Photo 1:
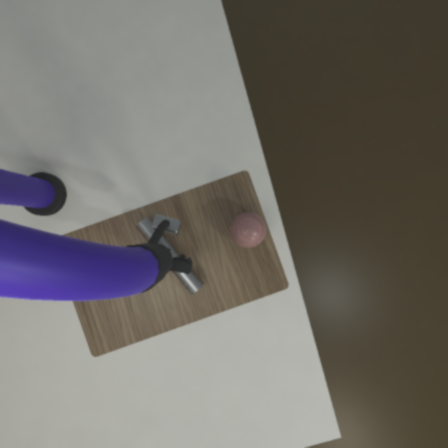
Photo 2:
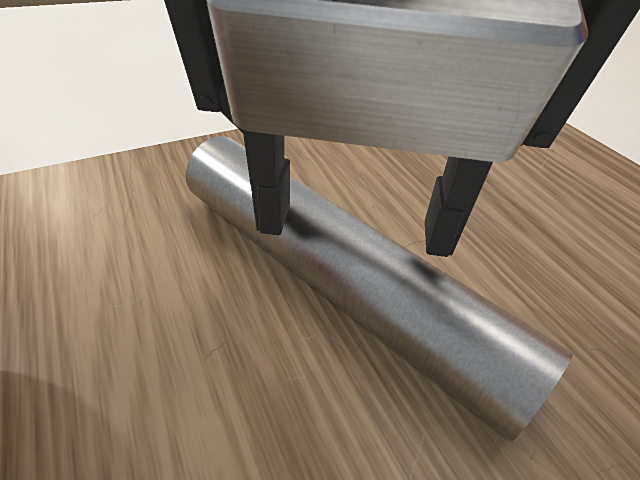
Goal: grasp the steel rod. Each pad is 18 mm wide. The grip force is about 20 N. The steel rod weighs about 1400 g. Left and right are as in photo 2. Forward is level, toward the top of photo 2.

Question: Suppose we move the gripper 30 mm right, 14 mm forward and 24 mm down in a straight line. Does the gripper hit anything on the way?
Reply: Yes.
